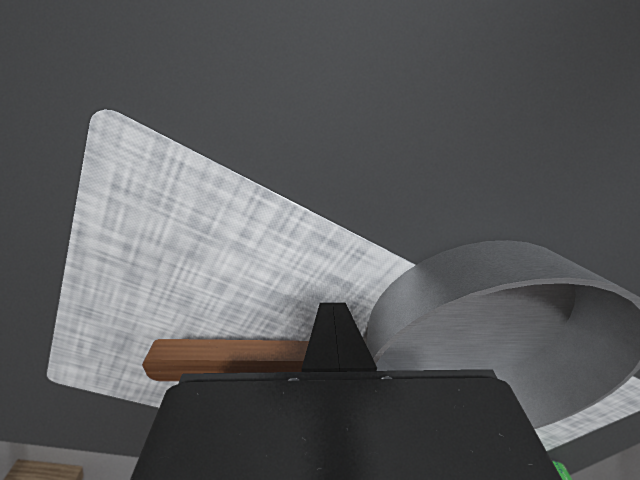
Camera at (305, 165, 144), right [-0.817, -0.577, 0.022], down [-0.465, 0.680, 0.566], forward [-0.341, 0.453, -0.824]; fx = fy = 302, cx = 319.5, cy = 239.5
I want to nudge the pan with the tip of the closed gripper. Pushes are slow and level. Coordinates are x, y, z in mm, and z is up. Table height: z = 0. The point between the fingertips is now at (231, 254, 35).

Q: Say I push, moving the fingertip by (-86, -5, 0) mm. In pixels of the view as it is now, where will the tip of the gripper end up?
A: (451, 355)

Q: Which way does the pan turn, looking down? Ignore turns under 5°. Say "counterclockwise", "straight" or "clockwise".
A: straight

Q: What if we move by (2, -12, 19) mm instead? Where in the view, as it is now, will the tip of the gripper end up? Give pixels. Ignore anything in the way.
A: (345, 318)

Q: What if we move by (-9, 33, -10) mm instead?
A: (311, 330)

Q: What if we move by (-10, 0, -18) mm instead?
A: (345, 288)

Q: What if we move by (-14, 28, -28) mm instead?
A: (322, 305)
